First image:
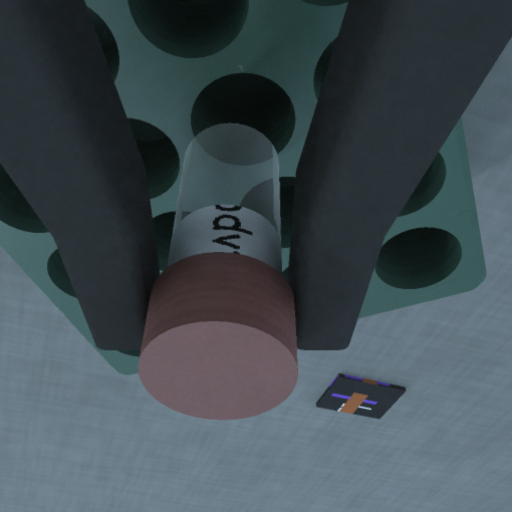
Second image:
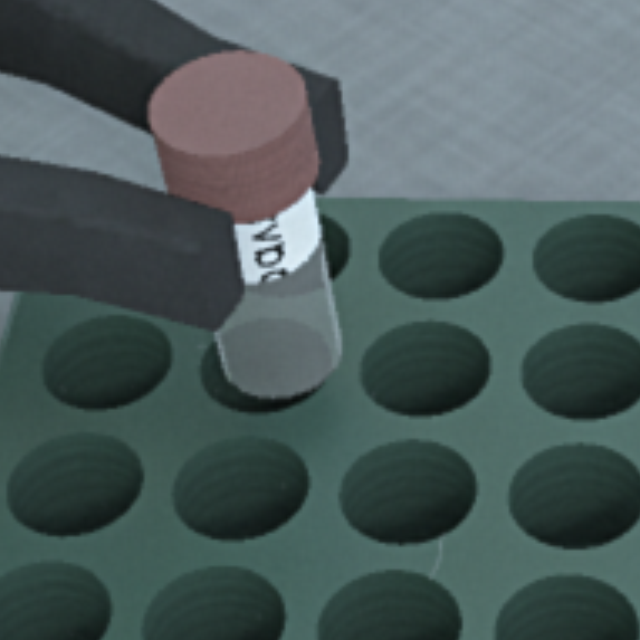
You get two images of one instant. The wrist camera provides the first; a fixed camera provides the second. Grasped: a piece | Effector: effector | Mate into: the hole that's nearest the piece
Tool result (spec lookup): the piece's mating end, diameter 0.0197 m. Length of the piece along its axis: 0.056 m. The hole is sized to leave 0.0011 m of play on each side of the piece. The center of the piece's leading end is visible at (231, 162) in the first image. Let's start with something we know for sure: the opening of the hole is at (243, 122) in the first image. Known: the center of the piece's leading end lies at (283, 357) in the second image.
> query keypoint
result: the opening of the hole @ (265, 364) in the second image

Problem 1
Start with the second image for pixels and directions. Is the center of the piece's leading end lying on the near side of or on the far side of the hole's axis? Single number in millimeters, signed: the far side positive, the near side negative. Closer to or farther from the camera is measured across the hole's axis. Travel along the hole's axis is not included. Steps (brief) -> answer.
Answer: The second image: tip at (283, 357), hole at (265, 364)
The first image: tip at (231, 162), hole at (243, 122)
Let g be the gap along the axis, d the offset away from the second image's camera, and s the offset to the right in the second image
s ≈ 3.1 mm
In the second image it looks 0.7 mm out along the axis: 0.7 g + 0.72 d = 0.7
In the first image it looks 8.2 mm out along the axis: 0.53 g - 0.5 d + 0.68 s = 8.2
Solving: g = 6.5 mm, d = -5.3 mm
Final answer: -5.3
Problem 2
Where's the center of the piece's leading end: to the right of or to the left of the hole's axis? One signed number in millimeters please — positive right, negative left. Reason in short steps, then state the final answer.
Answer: Tip at (283, 357), hole at (265, 364)
Gap along the axis ≈ 6.5 mm
Pushed straight in, it lands at (287, 384)
Its miss has a component of 18.8 px right
Scale that way ≈ 6.08 px/mm
Offset = 18.8 / 6.08 = 3.1 mm
Final answer: +3.1
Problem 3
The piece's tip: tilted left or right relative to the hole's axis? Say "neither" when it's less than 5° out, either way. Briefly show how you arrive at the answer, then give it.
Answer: Tip at (283, 357)
50 mm back along its center line: (233, 130)
If it were straight, that would be at (246, 127)
The difference has a component of 13.5 px left
At about 6.69 px/mm, that's 13.5 / 6.69 = 2.0 mm
Its back end leans asin(2.0 / 50) = 2° that way, so its tip points right
Final answer: neither
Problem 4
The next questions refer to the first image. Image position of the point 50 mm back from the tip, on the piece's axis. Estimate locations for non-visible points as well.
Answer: (219, 346)
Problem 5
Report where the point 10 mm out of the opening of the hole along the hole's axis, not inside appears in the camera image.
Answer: (243, 149)
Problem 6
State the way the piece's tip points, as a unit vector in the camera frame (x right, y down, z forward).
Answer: [0.03, -0.72, 0.70]
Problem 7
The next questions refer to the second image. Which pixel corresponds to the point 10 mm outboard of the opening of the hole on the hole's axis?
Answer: (258, 322)
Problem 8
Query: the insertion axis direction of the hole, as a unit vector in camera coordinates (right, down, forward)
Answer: [0.04, 0.74, 0.67]
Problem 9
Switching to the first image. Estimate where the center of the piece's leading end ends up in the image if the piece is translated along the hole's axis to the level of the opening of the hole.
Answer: (231, 145)
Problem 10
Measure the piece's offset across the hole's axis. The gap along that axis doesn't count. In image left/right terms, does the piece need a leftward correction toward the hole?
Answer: No
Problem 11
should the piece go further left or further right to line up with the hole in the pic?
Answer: further right
